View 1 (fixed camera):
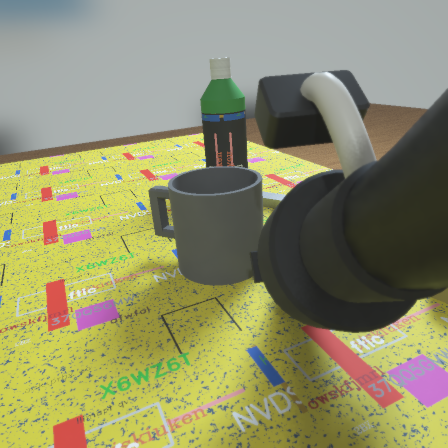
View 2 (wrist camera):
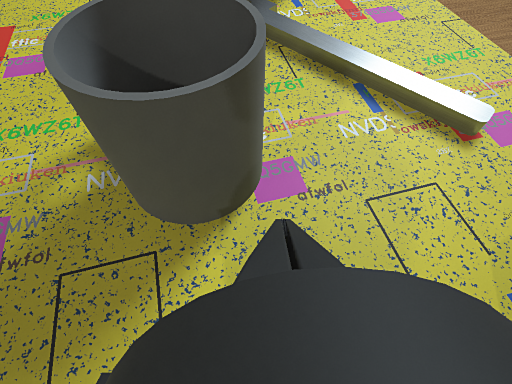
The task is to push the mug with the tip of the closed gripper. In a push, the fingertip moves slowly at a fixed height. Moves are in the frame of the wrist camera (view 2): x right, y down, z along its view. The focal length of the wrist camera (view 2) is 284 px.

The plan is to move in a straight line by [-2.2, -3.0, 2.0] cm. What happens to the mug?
It slides, and turns counterclockwise by about 10° (seen from above).
